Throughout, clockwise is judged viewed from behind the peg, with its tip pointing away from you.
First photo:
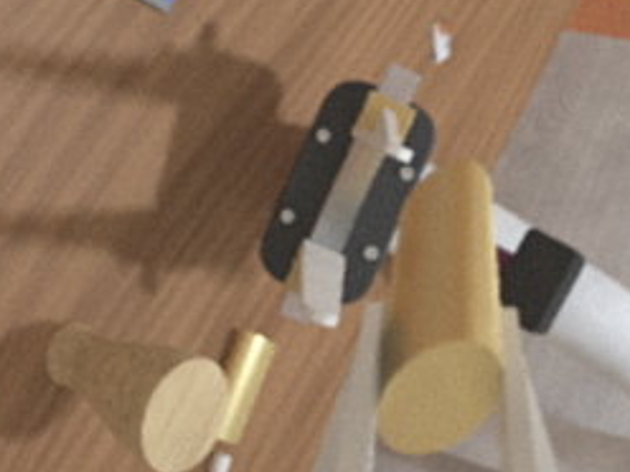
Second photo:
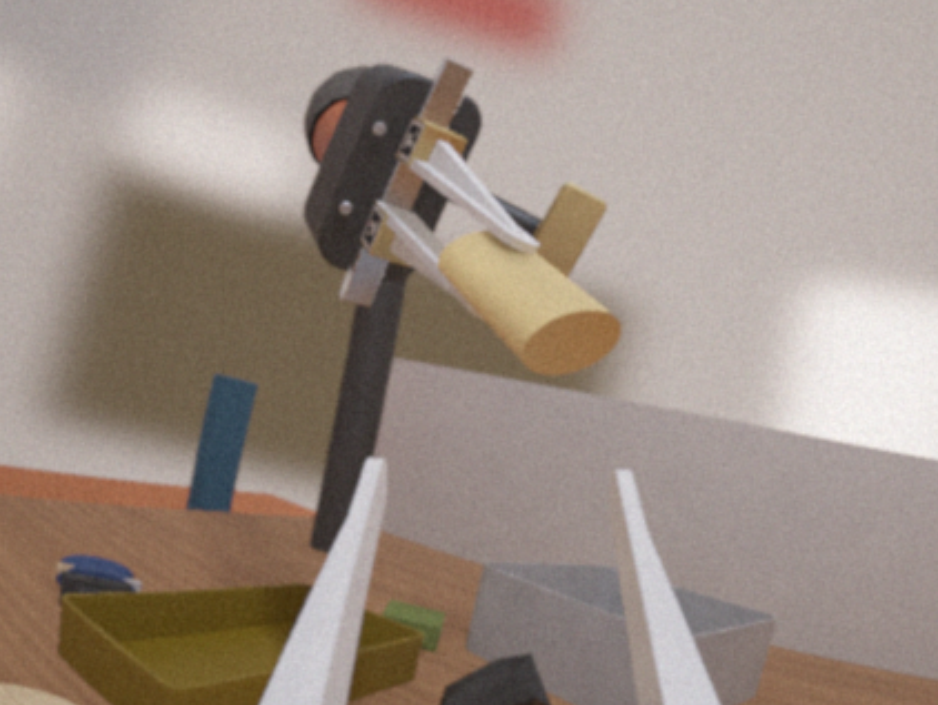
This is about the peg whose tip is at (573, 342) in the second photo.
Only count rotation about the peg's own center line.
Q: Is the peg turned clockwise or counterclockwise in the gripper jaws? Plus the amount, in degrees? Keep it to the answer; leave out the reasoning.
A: Clockwise, 26°

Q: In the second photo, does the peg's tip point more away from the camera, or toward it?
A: Toward
